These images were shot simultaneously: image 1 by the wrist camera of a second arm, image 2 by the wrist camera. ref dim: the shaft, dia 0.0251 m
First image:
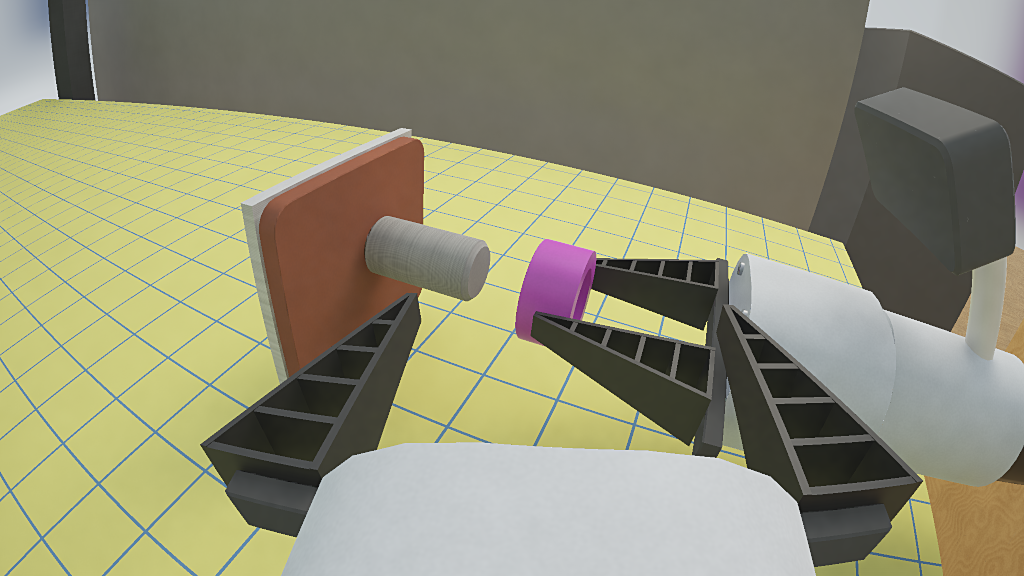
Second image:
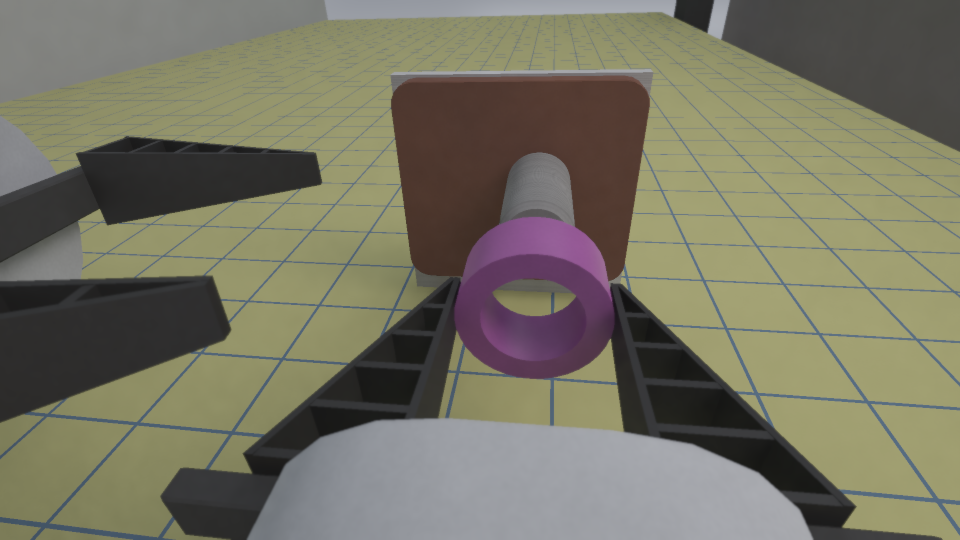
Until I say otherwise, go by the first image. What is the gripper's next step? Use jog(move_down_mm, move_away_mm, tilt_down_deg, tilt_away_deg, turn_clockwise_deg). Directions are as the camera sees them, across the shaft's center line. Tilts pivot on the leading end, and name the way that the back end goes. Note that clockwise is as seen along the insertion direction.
jog(-0.4, -0.3, 0, 0, 0)
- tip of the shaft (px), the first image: (479, 272)
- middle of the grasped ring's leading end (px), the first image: (533, 288)
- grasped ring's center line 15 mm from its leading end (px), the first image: (571, 299)
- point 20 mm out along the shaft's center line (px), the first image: (527, 285)
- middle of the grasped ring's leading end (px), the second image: (534, 279)
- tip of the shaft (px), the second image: (536, 238)
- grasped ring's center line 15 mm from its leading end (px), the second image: (533, 312)
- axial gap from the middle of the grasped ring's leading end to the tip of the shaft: 23 mm
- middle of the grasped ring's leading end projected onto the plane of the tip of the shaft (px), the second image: (536, 239)
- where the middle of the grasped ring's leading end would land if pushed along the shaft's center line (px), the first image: (479, 273)
